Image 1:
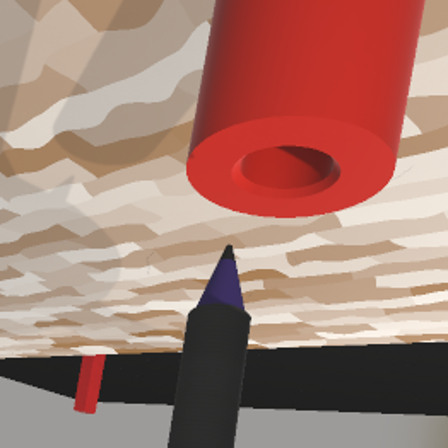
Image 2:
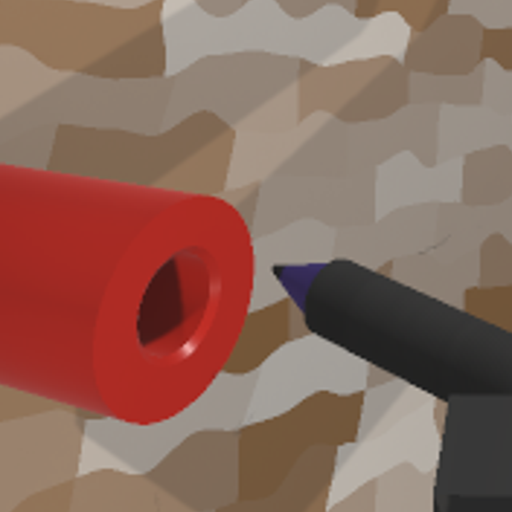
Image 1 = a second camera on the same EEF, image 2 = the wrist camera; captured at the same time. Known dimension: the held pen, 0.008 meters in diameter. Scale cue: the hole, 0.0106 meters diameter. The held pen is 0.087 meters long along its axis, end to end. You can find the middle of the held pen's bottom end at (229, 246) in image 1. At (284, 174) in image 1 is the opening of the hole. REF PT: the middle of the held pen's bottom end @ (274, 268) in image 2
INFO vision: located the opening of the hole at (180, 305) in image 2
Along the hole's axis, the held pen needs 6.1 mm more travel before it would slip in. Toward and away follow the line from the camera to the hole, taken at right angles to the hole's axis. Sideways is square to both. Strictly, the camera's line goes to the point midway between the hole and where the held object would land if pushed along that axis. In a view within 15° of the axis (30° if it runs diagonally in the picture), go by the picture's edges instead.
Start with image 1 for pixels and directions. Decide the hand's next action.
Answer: Tilt the held pen's back end 10 degrees to the far side, pivoting on its leading end. Shift the held pen 5.1 mm right and 7.4 mm to the near side. Then slide it straight in.
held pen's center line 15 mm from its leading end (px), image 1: (214, 350)
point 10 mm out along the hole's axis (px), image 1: (269, 256)
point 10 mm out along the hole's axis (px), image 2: (243, 319)
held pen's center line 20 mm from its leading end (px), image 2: (387, 323)
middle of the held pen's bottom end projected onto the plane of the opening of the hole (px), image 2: (237, 261)
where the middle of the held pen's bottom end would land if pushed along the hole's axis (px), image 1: (237, 201)
